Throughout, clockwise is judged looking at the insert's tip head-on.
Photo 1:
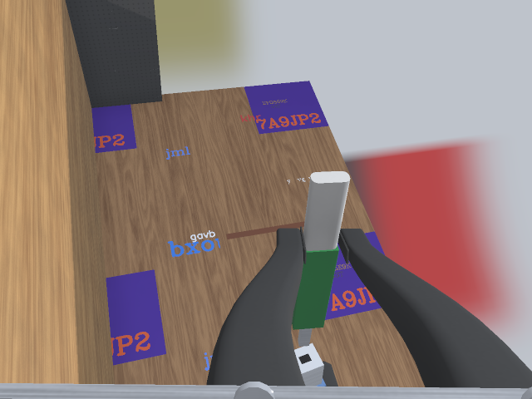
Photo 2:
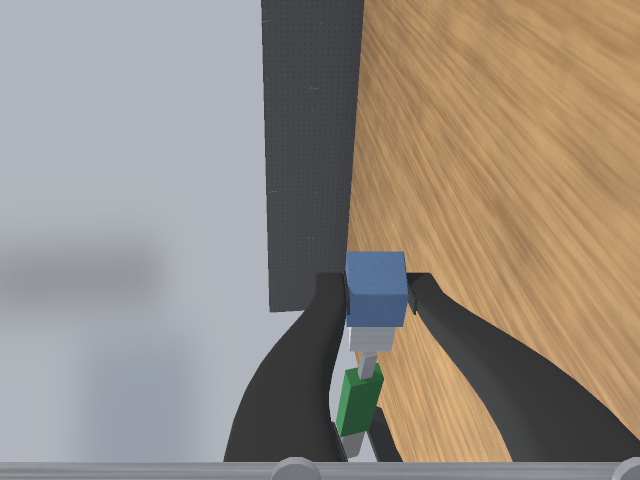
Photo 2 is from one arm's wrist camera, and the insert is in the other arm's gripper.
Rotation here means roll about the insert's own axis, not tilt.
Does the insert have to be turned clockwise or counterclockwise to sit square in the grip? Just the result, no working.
counterclockwise
